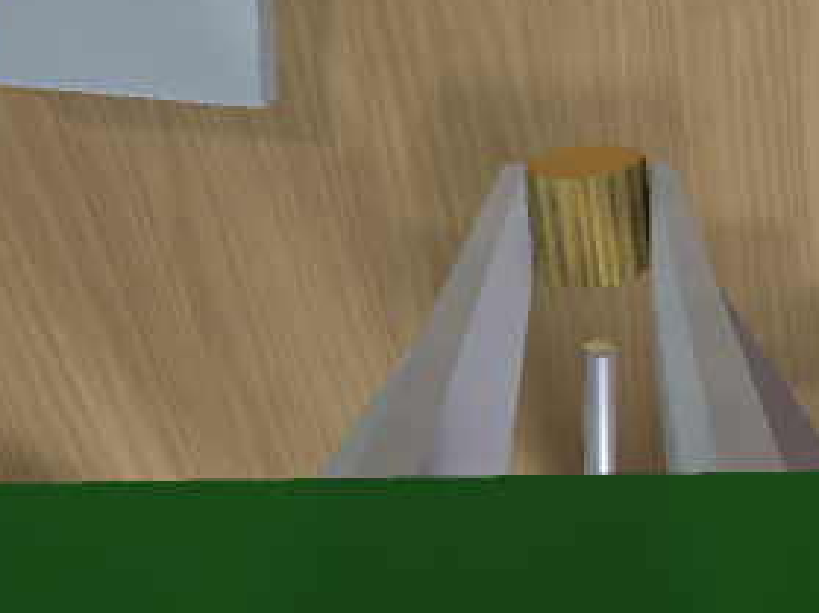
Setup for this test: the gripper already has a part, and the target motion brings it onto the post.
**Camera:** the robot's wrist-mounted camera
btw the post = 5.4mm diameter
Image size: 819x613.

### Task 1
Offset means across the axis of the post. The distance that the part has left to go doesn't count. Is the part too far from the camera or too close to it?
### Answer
Too far from the camera, by 13.6 mm.
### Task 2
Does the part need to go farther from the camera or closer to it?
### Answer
Closer to the camera, by 13.6 mm.
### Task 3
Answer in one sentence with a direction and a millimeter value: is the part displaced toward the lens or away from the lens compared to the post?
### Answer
It is displaced 13.6 mm away from the lens.
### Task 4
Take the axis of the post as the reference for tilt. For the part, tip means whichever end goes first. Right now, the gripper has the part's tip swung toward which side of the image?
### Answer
Right
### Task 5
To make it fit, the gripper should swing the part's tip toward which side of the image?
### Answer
Left
